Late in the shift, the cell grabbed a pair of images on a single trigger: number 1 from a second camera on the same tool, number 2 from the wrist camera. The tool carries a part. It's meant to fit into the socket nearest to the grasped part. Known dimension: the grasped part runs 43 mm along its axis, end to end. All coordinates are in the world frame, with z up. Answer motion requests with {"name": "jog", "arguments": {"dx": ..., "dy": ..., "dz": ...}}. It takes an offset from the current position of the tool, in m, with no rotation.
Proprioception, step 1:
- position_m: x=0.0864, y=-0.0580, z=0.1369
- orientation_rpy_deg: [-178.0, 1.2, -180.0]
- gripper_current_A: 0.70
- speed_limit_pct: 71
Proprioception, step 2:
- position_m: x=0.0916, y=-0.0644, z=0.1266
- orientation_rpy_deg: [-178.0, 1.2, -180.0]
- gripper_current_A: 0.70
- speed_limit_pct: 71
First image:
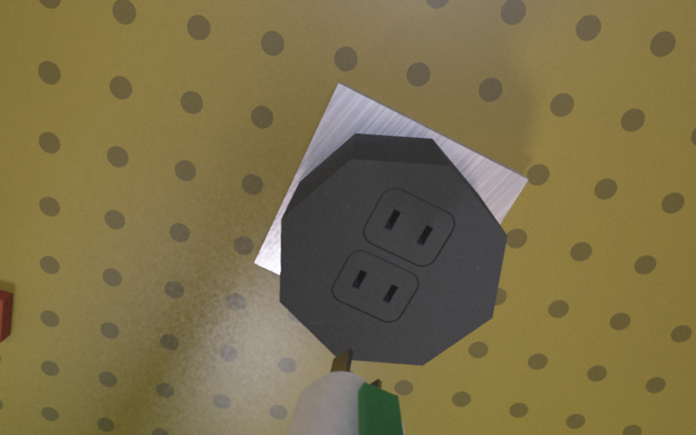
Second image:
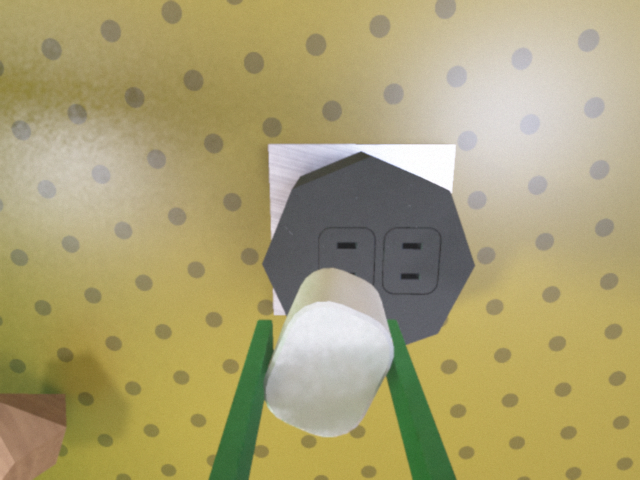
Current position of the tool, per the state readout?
x=0.0916, y=-0.0644, z=0.1266
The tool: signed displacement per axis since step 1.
x=0.0052, y=-0.0064, z=-0.0103
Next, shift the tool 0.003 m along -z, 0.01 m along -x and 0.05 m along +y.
{"name": "jog", "arguments": {"dx": -0.0100, "dy": 0.0500, "dz": -0.0030}}
